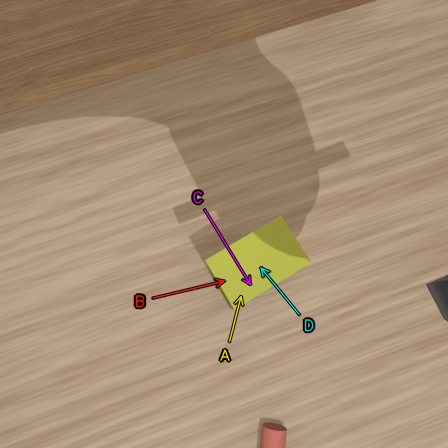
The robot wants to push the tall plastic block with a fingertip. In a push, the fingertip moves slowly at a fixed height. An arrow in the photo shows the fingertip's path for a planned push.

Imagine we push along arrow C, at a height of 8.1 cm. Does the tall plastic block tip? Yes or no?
Yes
